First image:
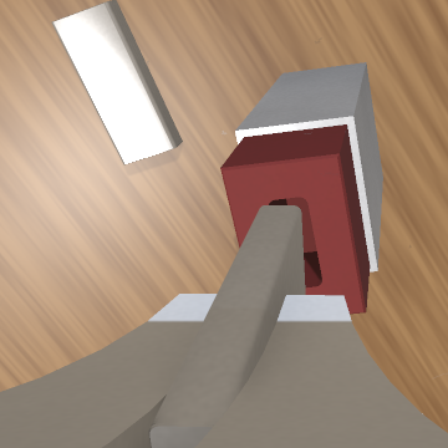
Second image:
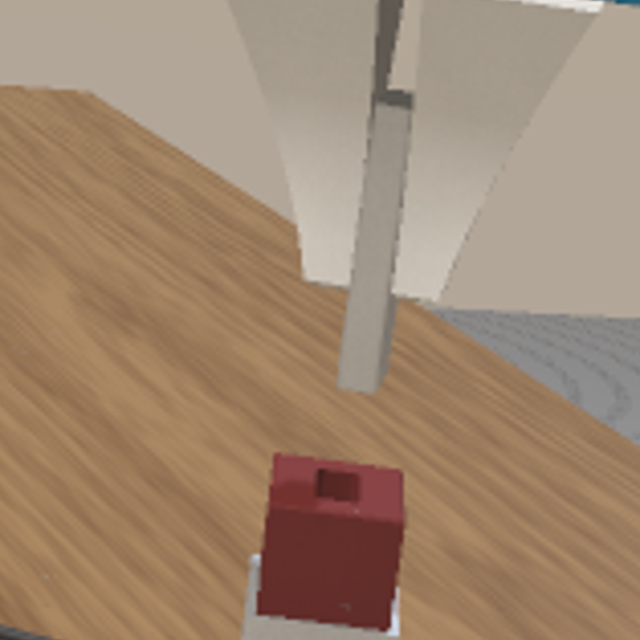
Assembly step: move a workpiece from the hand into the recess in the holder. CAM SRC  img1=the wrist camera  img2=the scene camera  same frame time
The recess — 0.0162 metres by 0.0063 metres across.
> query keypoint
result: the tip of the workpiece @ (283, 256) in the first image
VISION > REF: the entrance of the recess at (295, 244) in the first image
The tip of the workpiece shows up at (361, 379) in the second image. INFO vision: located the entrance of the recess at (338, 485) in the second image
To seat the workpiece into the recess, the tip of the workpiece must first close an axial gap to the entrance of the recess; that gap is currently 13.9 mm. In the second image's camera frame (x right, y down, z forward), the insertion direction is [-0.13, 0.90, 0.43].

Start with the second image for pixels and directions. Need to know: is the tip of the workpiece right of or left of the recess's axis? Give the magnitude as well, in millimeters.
right, 1.3 mm

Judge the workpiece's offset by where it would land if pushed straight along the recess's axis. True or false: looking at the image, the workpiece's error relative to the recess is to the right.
True

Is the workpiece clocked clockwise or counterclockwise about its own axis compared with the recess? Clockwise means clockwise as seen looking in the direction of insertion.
clockwise

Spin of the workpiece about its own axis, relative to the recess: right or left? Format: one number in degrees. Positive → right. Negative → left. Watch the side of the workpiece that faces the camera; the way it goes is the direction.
-8

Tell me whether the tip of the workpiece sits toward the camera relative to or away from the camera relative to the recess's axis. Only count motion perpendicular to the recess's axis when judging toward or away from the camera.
away

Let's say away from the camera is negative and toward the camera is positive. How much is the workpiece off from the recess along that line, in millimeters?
-5.4 mm
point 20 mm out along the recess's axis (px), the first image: (271, 318)
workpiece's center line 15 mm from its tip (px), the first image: (259, 323)
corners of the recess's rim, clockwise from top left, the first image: (266, 200), (306, 196), (323, 285), (285, 289)
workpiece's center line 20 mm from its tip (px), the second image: (381, 235)
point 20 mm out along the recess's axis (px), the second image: (357, 343)
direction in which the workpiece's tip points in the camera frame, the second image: [-0.13, 0.90, 0.43]
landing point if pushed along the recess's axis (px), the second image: (348, 477)
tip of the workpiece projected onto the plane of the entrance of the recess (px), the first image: (298, 213)
